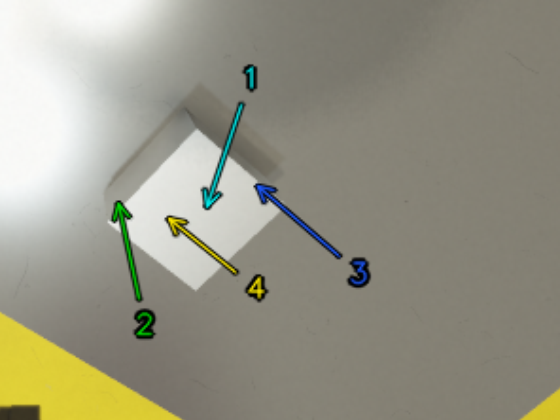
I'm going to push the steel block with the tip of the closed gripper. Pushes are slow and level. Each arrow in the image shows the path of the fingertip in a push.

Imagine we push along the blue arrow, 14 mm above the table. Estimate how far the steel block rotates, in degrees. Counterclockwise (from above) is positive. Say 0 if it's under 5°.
22
